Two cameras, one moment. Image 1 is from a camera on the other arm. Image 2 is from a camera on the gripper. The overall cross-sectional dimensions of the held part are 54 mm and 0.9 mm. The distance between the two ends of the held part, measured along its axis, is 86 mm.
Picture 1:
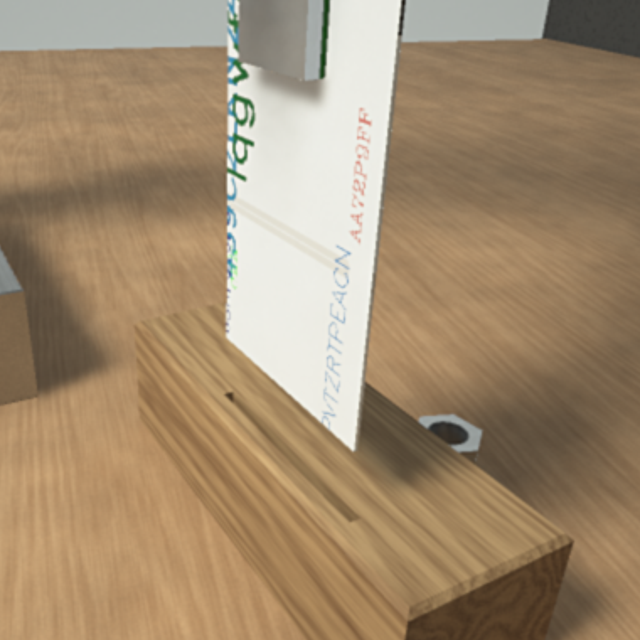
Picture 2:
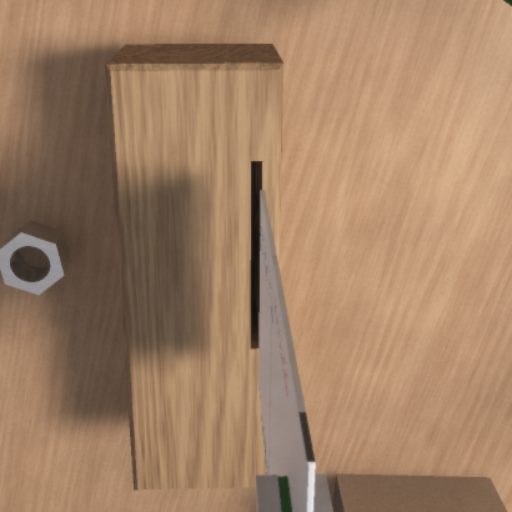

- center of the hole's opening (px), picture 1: [284, 448]
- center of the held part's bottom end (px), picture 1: [284, 387]
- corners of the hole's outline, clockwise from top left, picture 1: [223, 394], [233, 391], [360, 518], [349, 522]
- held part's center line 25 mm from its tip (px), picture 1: [289, 287]
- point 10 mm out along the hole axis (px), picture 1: [286, 413]
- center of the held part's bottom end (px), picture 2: [261, 292]
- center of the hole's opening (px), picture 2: [256, 259]
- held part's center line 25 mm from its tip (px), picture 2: [268, 351]
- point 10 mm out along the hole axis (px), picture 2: [258, 277]
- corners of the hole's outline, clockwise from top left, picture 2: [251, 160], [262, 160], [260, 348], [250, 348]
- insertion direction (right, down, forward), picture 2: [-0.02, -0.32, 0.95]
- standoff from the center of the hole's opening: 16.8 mm
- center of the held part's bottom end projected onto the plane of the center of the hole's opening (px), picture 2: [257, 261]
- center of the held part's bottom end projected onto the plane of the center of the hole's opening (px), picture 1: [281, 448]
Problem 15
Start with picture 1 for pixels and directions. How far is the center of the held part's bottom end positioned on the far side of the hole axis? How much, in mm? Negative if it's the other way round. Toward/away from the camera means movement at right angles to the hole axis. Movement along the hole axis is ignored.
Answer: 0.3
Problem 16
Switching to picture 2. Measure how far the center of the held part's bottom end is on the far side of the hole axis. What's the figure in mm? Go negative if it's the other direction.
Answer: 0.7
